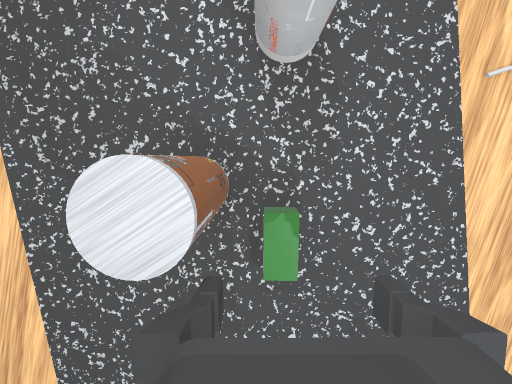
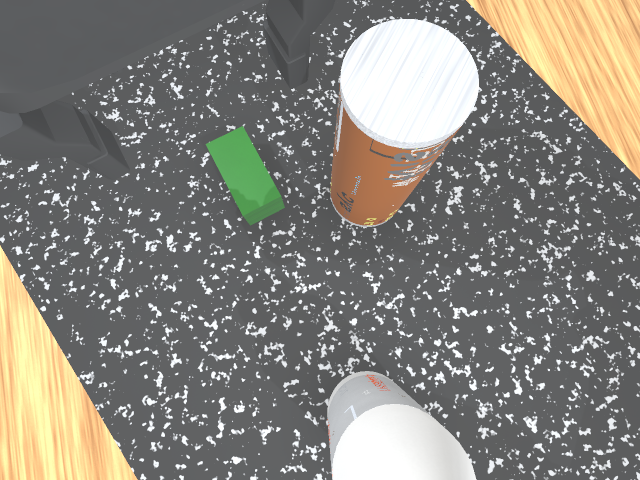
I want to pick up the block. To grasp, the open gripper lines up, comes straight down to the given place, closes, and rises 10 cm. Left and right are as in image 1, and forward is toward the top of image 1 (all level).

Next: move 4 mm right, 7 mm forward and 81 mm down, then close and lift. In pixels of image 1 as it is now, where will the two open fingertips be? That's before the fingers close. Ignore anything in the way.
(239, 241) and (339, 240)

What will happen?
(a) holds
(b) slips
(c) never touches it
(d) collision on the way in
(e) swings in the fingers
a
